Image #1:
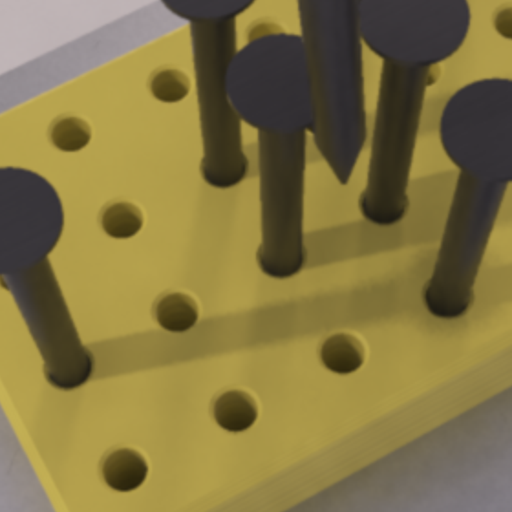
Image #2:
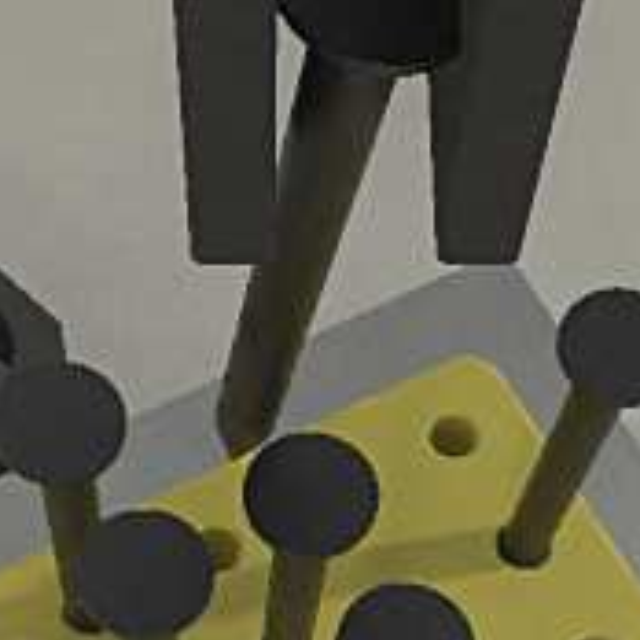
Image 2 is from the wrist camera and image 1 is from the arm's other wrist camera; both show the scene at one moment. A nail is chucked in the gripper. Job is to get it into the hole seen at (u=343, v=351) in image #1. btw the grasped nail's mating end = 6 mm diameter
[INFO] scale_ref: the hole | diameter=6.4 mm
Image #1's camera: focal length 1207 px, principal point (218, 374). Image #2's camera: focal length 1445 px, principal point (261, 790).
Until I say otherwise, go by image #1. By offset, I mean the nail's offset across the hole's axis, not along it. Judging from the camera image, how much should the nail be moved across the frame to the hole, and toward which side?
2.3 mm toward the right

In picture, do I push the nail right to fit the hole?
Yes

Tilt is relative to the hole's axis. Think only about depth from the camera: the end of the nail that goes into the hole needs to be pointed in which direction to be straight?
Away from the camera

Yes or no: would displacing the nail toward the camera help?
Yes

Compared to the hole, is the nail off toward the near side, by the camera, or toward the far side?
Toward the far side, 6.9 mm.

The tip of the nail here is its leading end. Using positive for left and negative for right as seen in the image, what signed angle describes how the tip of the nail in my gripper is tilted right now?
-6°

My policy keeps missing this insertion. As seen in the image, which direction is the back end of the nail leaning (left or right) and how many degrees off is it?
Left, 6 degrees

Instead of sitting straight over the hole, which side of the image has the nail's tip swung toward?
Right
